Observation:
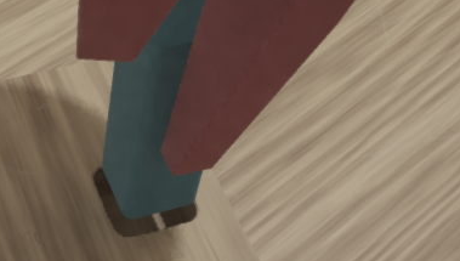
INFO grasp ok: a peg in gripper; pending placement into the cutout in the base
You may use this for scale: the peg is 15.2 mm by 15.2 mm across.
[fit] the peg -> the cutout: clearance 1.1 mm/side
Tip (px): (148, 180)
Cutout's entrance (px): (144, 193)
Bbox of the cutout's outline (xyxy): [89, 149, 202, 239]
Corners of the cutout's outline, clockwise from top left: (89, 169), (168, 149), (202, 217), (119, 239)
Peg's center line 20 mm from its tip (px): (160, 116)
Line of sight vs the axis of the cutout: 35.2°
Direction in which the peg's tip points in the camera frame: [-0.04, 0.61, 0.79]
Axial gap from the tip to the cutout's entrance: 3 mm
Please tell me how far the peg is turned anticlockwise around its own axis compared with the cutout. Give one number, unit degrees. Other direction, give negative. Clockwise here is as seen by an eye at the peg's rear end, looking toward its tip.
0.0
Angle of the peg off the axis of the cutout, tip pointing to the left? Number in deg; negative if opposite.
-0.2
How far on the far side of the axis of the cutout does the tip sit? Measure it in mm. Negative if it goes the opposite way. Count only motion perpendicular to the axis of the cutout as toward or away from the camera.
+1
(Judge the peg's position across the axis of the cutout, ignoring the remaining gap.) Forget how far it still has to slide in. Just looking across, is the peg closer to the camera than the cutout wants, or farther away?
farther away
